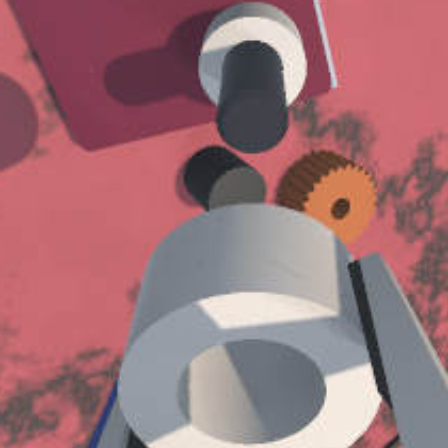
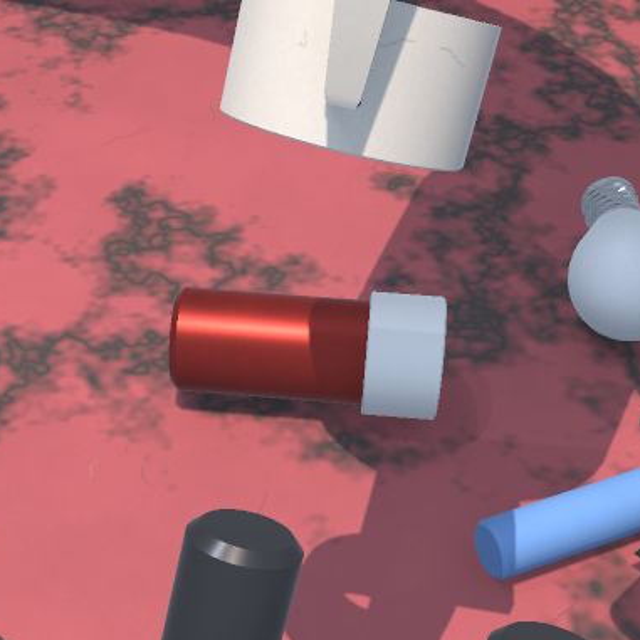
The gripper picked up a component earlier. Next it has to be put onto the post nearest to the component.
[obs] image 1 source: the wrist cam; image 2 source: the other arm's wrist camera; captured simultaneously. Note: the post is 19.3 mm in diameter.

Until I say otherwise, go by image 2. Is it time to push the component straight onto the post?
Yes. It's lined up and straight, so guide it straight on.
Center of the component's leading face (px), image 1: [251, 292]
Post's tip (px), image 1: [252, 125]
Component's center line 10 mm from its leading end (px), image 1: [251, 341]
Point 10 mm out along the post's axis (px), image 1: [252, 143]
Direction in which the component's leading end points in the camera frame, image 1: [-0.03, -0.42, 0.91]
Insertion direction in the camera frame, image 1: [-0.03, -0.42, 0.91]
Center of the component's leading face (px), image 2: [341, 138]
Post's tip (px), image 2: [247, 529]
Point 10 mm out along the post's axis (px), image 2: [261, 471]
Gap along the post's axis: 61 mm
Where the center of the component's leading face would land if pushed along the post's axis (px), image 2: [247, 529]
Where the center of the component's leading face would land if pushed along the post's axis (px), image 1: [252, 125]
